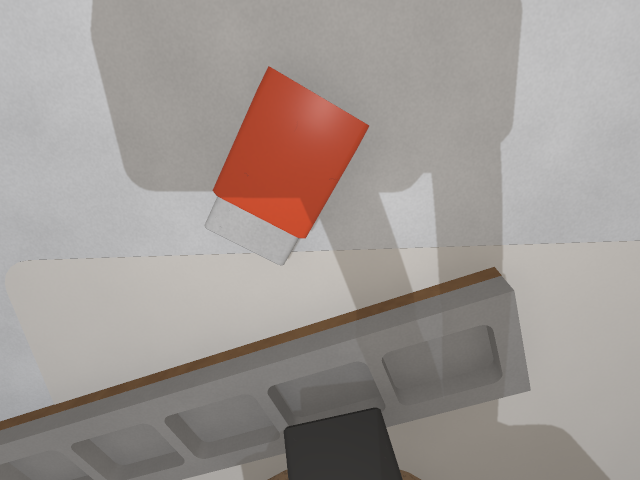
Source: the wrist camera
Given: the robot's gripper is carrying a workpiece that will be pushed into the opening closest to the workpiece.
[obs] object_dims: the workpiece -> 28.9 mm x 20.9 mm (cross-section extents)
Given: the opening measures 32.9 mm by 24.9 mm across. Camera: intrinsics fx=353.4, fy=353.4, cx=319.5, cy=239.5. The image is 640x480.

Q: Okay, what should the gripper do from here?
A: Swing the workpiece's tail end 9° to the left and 13° toward the viewer, pivoting on its leading end. Roll it 17° anticlockwise, as seen from its tail end. Move the workpiece 5 mm toward the viewer. Then guide it straight in.
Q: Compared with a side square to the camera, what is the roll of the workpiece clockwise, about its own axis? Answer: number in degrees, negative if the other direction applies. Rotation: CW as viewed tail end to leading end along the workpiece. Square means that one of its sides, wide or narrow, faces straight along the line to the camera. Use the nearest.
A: 3
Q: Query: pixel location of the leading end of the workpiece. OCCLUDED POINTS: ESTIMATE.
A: (333, 430)
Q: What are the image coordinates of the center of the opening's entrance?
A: (327, 399)
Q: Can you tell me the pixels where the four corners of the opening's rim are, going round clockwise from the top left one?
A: (263, 388), (364, 358), (388, 411), (295, 435)
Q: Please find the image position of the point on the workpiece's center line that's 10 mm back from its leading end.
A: (340, 466)
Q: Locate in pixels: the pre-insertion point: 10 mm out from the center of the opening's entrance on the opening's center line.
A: (328, 429)
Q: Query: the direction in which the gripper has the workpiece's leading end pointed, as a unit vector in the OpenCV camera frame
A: [-0.18, -0.63, 0.75]
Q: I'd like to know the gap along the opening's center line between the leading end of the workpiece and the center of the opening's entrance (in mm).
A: 7 mm
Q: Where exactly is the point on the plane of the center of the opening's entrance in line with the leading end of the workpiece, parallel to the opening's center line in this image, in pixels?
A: (332, 411)
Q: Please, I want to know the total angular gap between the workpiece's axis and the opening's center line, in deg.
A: 16°
